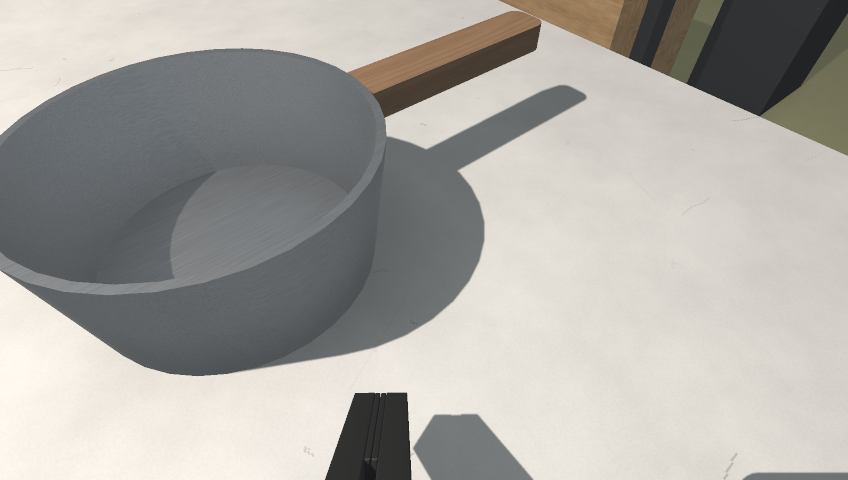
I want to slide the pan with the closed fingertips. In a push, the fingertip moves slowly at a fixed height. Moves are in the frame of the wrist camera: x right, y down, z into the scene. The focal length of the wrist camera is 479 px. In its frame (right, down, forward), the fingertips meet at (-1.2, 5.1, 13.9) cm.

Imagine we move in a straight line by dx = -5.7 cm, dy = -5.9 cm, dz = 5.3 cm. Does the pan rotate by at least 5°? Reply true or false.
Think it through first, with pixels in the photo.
The push goes from (381, 415) to (249, 220).
In the photo, it goes mostly up.
The center of mass is at (240, 206). Projected to the push's height, it's at (236, 196).
The push's line passes through the center of mass.
Pushing up, through the center of mass, slides it with almost no turn.
Answer: false

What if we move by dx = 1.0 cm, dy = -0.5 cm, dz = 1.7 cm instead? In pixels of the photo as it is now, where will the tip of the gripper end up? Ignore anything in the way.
(415, 380)

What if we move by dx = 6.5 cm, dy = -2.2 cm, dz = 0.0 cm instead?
(604, 339)

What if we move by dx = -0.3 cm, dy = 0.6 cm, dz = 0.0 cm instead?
(371, 437)
